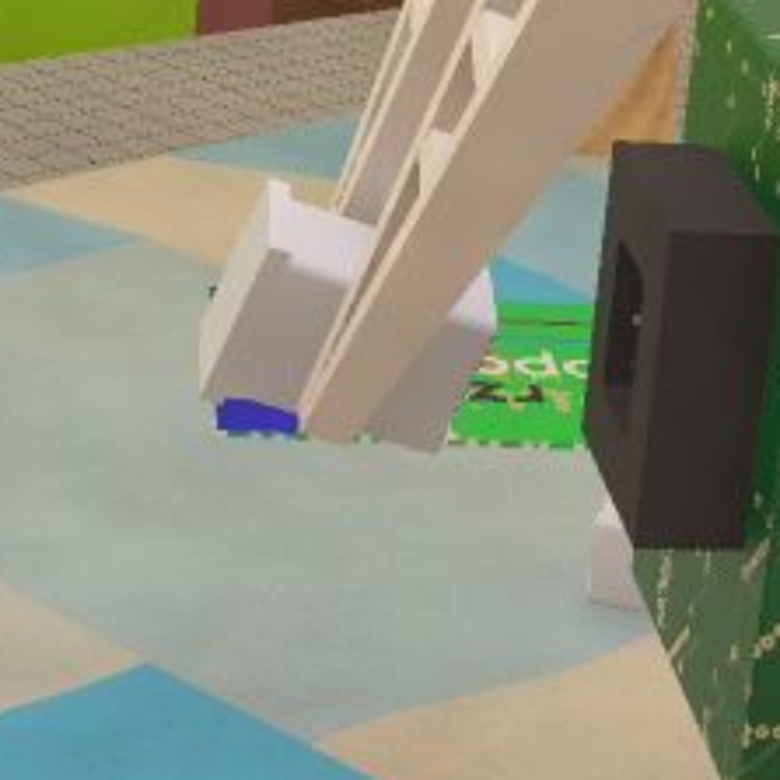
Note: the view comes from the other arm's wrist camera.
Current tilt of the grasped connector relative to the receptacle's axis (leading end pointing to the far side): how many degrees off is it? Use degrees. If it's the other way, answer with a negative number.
7
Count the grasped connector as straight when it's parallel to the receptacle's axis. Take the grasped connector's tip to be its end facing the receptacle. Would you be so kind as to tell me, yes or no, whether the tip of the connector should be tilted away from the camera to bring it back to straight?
No
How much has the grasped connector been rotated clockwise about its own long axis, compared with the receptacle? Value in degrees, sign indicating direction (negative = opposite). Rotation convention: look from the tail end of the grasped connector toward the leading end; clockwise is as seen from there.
12
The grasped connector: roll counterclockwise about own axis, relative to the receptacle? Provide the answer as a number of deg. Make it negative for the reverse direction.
-12
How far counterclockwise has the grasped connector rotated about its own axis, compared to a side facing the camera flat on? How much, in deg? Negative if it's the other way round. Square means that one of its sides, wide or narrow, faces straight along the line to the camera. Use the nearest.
-30
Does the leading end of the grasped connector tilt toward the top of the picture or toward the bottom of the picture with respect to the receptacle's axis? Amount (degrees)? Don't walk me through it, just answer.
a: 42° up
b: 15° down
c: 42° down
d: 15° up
b
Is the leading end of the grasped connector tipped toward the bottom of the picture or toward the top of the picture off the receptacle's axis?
down
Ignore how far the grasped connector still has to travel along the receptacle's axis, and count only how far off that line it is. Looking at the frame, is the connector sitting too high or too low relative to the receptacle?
Too low
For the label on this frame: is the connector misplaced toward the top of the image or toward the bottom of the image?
Bottom
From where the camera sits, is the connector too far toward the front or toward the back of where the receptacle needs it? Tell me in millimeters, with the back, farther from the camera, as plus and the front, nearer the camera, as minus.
+5.9 mm
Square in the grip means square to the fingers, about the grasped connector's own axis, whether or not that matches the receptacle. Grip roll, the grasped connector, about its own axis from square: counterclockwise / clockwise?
counterclockwise
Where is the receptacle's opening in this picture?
(622, 337)
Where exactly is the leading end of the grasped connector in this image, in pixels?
(462, 359)
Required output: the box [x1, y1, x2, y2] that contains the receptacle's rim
[601, 234, 645, 442]
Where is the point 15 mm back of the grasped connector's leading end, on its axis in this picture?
(300, 307)
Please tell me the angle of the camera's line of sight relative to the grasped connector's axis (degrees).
74
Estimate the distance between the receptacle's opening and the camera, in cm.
22.8 cm
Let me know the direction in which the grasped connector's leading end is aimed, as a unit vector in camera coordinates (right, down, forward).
[0.90, 0.34, 0.28]
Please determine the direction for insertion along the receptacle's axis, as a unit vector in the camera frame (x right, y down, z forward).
[0.98, 0.06, 0.21]
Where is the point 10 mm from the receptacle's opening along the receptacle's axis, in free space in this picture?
(507, 333)
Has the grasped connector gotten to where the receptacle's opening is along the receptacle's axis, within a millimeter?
no
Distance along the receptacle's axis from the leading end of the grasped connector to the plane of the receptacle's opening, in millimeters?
12.8 mm
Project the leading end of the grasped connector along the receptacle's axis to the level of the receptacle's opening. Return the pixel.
(607, 364)
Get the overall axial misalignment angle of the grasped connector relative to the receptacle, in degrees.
17
